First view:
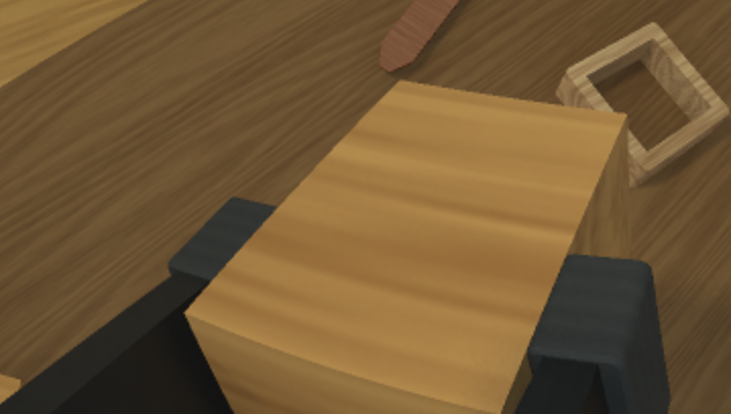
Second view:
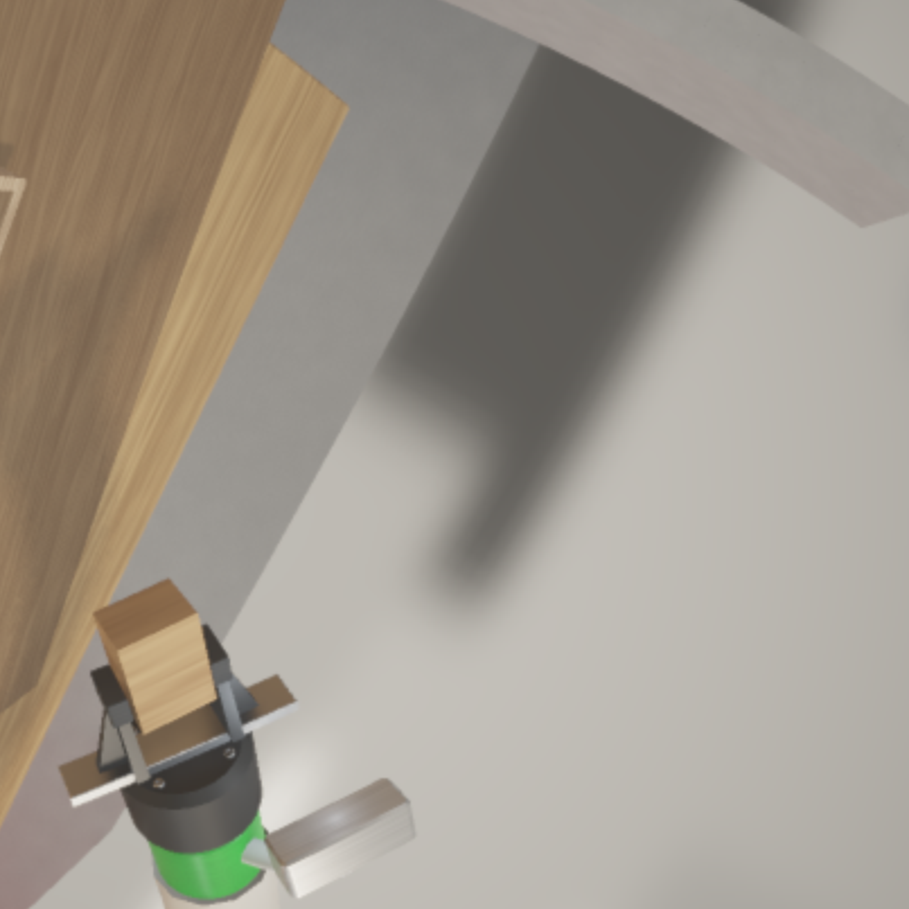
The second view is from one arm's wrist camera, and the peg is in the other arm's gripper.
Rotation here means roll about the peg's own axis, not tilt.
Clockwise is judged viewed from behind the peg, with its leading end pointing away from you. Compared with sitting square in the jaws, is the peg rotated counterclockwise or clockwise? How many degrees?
Clockwise, 4 deg
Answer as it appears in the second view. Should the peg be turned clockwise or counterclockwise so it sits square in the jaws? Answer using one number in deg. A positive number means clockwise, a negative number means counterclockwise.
4
